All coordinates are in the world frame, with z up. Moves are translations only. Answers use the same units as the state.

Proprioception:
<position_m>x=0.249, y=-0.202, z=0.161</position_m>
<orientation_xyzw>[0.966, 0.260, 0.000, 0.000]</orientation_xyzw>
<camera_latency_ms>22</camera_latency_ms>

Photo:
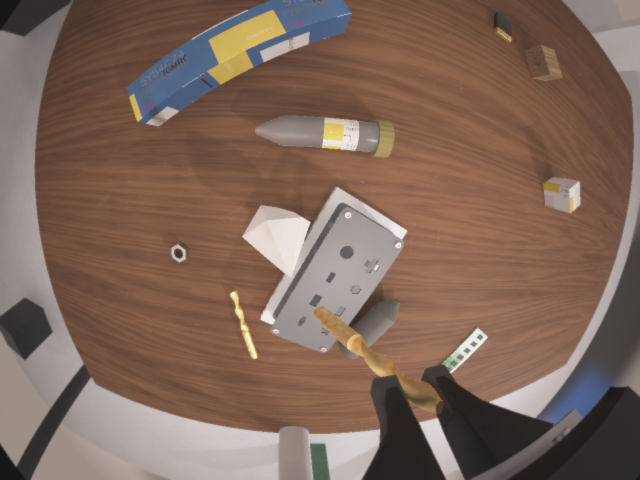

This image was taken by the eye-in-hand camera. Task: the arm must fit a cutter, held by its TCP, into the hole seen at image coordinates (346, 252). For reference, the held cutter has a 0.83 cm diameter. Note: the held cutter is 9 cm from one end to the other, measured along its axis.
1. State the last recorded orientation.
[0.966, 0.260, 0.000, 0.000]

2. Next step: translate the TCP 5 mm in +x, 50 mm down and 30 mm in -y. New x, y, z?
x=0.254, y=-0.232, z=0.111
